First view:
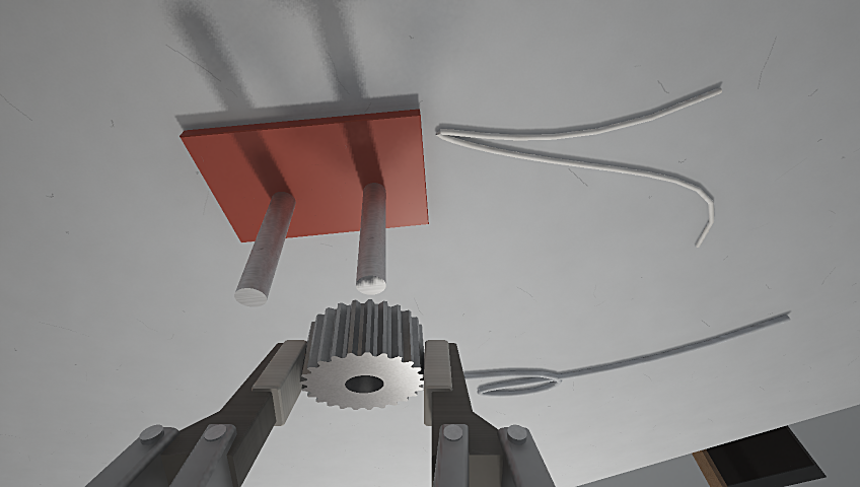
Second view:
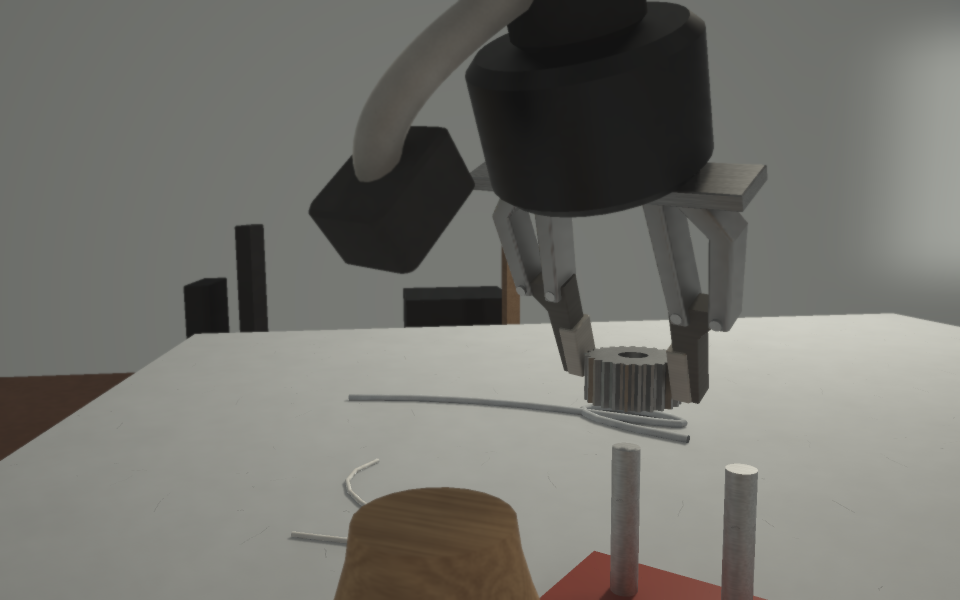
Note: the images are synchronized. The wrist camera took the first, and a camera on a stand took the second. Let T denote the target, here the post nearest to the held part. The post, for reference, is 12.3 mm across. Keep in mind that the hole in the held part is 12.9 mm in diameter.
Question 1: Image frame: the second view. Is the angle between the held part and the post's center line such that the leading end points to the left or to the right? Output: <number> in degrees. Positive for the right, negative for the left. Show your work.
Leading end at (632, 399)
10 mm back along its center line: (632, 376)
If it were straight, that would be at (632, 376)
The difference has a component of 0.1 px to the right
At about 2.37 px/mm, that's 0.1 / 2.37 = 0.0 mm
Its tail end leans asin(0.0 / 10) = 0° that way
Final answer: 0
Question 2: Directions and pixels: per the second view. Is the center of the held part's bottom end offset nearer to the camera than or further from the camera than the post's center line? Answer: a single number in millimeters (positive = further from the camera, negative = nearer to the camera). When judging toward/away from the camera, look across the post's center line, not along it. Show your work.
The second view: leading end at (632, 399), post at (626, 447)
The first view: leading end at (367, 333), post at (370, 285)
Let g be the gap along the axis, d the offset away from the second view's camera, and s the offset to the right in the second view
s ≈ 2.2 mm
In the second view it looks 20.5 mm out along the axis: 0.95 g + 0.31 d = 20.5
In the first view it looks -0.6 mm across the axis (right is positive): 0.56 d - 0.83 s = -0.6
Solving: g = 20.9 mm, d = 2.2 mm
Final answer: 2.2
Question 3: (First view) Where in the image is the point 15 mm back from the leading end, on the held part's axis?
(365, 371)
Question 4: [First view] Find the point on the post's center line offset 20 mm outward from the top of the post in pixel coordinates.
(369, 327)
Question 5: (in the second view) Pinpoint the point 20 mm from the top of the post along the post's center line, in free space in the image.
(626, 402)
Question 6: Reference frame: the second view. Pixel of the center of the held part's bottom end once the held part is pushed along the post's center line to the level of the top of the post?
(631, 445)
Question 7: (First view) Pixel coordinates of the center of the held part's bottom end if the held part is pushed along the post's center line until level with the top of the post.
(369, 290)
